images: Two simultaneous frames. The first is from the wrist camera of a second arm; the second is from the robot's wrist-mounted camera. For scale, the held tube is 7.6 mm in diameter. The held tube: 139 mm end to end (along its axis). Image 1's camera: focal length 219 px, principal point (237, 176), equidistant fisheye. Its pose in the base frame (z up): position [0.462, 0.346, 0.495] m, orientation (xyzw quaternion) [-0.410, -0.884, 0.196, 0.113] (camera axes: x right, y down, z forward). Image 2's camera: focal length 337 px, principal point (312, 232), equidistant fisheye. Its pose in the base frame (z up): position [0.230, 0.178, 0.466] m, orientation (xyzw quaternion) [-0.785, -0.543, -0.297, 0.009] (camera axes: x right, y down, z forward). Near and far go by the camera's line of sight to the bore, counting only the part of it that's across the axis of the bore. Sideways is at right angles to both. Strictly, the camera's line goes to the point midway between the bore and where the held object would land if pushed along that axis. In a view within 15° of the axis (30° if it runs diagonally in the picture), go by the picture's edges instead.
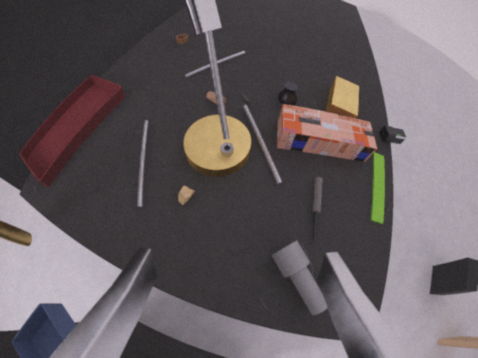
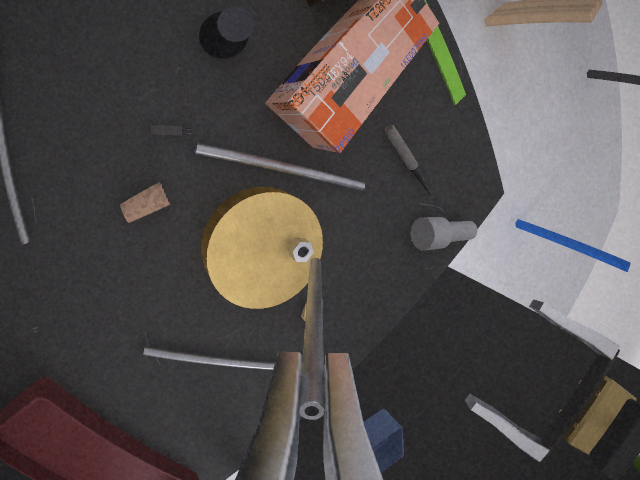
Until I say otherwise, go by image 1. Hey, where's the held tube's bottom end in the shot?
(226, 138)

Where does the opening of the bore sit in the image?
(227, 147)

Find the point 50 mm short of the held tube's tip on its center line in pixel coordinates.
(219, 96)

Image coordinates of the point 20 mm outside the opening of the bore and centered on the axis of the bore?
(227, 137)

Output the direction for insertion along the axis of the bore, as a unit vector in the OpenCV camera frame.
[-0.04, 0.44, 0.90]

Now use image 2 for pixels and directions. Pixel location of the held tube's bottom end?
(315, 263)

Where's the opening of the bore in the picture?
(303, 252)

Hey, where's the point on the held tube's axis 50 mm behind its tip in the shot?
(314, 292)

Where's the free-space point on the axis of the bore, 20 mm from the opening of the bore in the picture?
(317, 262)

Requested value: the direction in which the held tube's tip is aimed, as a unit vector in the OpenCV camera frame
[0.02, -0.22, 0.98]

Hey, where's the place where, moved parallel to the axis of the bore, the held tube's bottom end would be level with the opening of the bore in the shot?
(302, 252)

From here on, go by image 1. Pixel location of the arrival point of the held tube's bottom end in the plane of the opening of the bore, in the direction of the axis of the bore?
(226, 147)

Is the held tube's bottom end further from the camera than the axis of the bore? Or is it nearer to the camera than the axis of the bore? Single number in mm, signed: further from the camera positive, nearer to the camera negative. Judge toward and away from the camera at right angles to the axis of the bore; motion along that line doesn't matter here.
0.4

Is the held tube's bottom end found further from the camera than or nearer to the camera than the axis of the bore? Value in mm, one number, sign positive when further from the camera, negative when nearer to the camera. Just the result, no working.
0.4

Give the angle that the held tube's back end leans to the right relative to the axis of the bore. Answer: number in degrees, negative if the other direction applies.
-9

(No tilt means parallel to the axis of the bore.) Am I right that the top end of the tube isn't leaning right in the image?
Yes

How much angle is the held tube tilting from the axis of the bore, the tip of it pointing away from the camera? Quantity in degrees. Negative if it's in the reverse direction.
-29

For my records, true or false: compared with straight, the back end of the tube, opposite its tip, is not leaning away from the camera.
False
